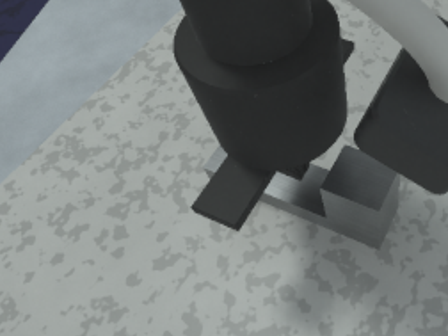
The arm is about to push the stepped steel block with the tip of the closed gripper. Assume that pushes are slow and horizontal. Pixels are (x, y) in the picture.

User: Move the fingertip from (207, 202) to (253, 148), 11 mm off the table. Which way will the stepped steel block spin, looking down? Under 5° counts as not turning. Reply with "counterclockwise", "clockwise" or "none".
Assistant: clockwise
